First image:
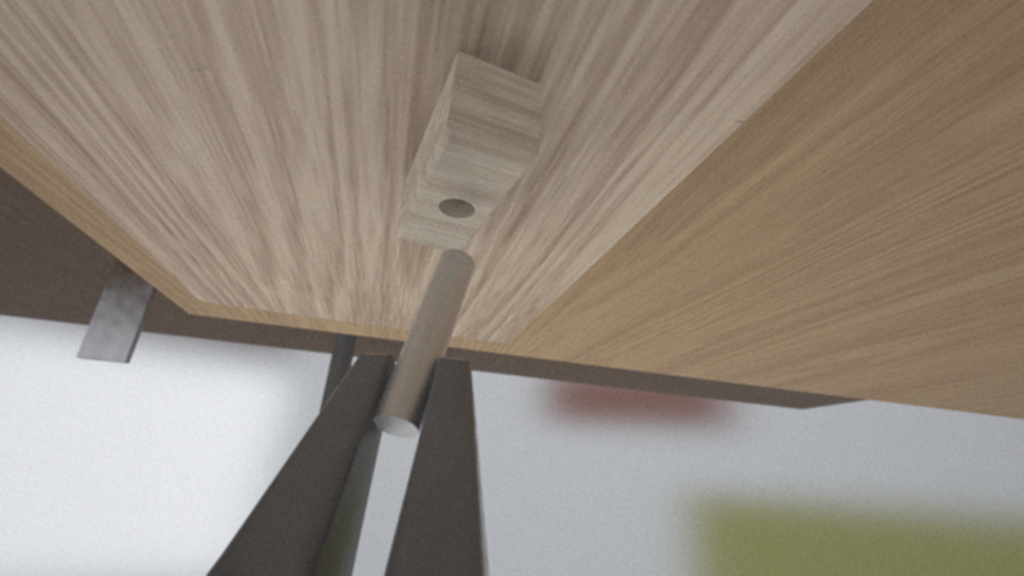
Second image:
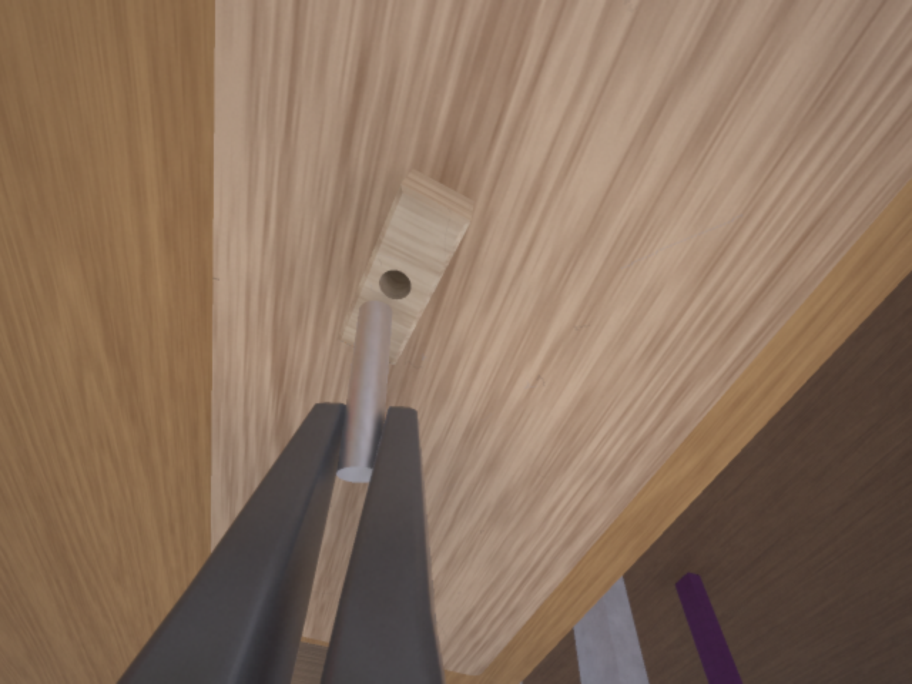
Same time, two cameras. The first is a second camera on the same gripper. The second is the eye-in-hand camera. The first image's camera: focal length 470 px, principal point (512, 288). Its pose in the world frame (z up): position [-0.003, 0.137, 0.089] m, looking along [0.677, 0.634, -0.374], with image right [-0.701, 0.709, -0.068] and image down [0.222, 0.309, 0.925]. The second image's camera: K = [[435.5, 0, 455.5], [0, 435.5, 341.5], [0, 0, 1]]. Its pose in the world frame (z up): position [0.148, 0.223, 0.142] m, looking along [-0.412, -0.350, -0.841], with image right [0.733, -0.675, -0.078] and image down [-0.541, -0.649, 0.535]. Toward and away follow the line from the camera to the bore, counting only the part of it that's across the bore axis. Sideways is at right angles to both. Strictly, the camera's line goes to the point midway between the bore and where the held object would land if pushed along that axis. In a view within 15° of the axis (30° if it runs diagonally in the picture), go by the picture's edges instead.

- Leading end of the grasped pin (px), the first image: (457, 262)
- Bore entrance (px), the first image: (456, 208)
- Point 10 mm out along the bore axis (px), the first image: (452, 241)
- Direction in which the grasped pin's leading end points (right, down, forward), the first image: [0.19, -0.73, 0.66]
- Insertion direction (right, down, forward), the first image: [0.07, -0.92, 0.37]
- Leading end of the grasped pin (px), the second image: (375, 311)
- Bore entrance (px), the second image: (395, 285)
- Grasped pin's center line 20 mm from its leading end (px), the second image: (369, 373)
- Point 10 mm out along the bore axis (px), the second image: (388, 299)
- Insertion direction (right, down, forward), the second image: [0.08, -0.53, 0.84]
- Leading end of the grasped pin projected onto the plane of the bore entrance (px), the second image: (388, 286)
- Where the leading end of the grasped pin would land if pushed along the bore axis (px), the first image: (464, 207)

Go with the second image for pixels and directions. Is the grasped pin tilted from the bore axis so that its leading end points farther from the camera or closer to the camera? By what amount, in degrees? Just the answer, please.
15 degrees closer

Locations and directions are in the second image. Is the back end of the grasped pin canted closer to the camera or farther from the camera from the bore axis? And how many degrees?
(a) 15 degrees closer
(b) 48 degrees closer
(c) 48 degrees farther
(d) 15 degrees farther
d

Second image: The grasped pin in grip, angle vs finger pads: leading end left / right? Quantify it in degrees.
6 degrees left

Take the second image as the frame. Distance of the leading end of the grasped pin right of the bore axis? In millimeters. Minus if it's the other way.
-1.7

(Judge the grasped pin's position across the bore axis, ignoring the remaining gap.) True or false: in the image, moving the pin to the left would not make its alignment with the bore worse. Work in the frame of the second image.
False

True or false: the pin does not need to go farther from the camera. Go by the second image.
True

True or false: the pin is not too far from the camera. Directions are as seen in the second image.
False

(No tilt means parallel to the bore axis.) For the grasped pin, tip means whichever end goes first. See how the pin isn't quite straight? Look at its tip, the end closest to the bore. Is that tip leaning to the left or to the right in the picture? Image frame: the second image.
Left

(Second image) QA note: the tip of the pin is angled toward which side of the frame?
Left
